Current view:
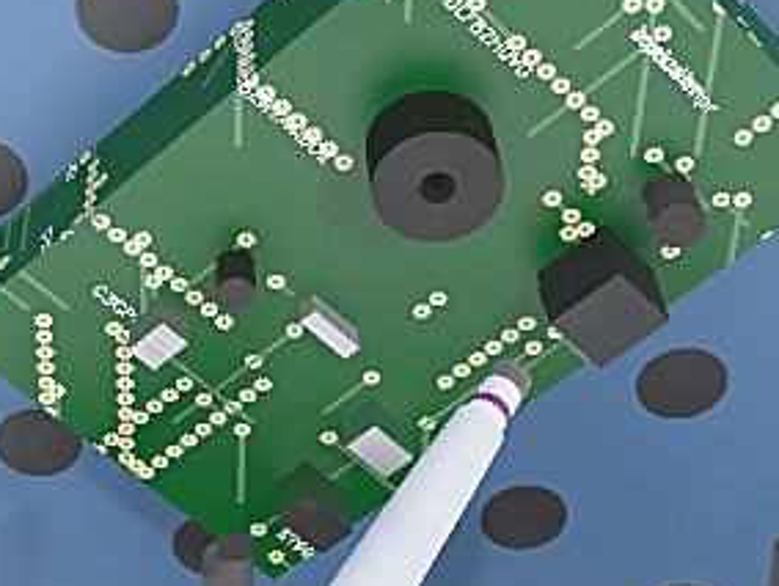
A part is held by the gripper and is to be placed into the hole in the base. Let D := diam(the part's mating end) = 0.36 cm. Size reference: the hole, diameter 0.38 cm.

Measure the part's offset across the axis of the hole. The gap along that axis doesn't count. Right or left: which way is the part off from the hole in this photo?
It's off to the right.

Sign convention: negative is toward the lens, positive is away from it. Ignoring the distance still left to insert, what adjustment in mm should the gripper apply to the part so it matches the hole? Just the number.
-1.3

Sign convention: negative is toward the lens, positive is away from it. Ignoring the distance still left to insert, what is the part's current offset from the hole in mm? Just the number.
1.3

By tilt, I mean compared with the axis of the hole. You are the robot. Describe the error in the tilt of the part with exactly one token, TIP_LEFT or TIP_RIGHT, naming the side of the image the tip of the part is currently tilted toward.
TIP_RIGHT

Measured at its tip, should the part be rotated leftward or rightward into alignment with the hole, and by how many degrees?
Leftward, 32°
